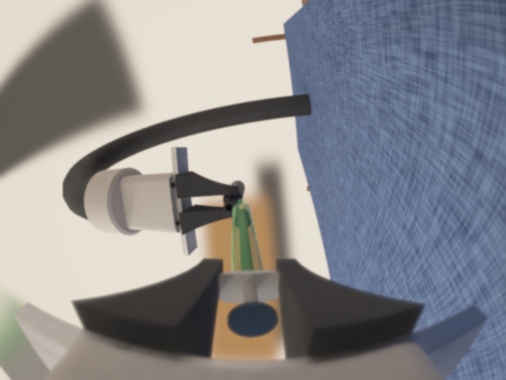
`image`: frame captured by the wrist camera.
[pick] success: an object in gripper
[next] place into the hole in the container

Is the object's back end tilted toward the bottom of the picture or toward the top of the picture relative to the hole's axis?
down
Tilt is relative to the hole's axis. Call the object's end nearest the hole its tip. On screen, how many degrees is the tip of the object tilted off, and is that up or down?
5°, up
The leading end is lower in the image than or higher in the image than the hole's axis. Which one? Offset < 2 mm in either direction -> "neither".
higher
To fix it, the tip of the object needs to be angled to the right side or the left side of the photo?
It needs to be angled to the right side.
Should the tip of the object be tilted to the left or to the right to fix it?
The tip should be tilted to the right.
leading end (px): [240, 201]
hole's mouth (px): [229, 207]
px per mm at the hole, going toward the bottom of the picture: 1.3
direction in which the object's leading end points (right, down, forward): [-0.08, -0.25, 0.97]
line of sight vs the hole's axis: 16°
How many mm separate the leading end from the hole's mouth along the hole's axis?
Can't tell exactly at this size: probably 0 to 8 mm. A closer look would settle it.
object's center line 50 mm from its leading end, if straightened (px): [235, 223]
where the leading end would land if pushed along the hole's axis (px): [241, 200]
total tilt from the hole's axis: 6°
